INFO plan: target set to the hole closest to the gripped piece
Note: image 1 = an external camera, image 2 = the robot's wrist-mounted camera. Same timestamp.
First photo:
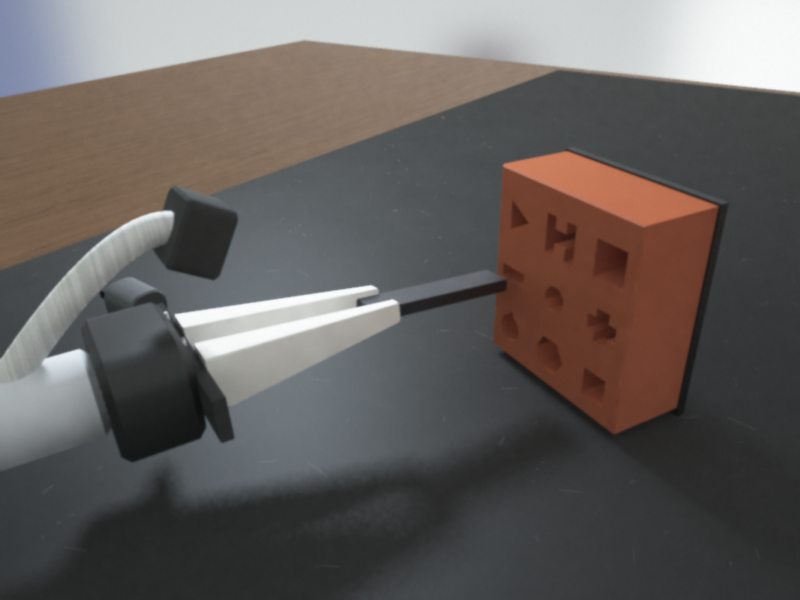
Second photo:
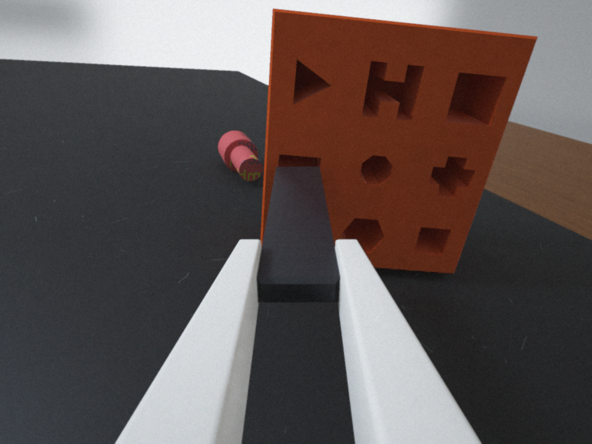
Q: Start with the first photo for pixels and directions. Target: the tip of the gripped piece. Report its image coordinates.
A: [498, 279]
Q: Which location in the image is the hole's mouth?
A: [513, 274]
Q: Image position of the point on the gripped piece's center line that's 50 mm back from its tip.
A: [422, 297]
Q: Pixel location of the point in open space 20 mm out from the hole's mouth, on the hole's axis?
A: [484, 282]
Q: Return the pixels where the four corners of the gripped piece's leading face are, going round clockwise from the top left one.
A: [489, 271], [506, 280], [506, 288], [489, 279]
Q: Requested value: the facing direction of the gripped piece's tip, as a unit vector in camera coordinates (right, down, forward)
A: [0.88, -0.21, 0.44]
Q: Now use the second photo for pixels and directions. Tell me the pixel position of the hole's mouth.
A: [299, 164]
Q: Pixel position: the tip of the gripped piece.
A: [297, 173]
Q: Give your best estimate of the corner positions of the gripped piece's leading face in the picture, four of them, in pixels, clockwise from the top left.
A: [278, 168], [316, 168], [316, 178], [279, 178]
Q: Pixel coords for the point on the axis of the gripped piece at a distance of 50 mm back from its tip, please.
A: [298, 223]
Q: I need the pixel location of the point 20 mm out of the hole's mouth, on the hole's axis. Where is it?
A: [299, 179]
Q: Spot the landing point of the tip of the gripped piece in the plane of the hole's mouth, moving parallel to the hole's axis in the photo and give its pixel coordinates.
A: [297, 165]
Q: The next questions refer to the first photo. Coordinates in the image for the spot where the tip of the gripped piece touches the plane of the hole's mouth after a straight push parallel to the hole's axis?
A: [512, 275]
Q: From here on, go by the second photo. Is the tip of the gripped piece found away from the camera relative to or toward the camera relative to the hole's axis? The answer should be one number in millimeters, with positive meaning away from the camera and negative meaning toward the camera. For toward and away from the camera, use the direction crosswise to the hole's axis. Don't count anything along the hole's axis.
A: +1
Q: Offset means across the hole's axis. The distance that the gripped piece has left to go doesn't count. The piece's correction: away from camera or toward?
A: Toward the camera.
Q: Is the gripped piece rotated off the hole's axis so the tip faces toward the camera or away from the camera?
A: Away
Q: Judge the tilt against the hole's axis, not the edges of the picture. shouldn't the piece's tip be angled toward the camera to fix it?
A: yes
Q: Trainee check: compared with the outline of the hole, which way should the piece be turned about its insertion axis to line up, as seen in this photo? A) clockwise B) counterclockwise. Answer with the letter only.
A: A
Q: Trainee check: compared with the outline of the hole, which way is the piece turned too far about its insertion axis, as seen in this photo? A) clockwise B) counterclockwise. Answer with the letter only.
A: B
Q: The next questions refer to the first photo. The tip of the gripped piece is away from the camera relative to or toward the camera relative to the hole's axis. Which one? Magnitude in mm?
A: Away, 1 mm
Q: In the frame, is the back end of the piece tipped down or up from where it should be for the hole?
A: up
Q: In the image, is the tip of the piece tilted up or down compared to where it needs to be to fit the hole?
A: down
